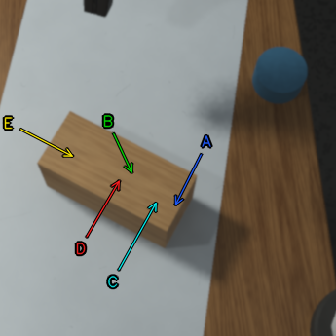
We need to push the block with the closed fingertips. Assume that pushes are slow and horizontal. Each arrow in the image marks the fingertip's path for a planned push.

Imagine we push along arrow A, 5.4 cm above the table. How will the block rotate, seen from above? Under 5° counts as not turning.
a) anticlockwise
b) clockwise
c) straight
b
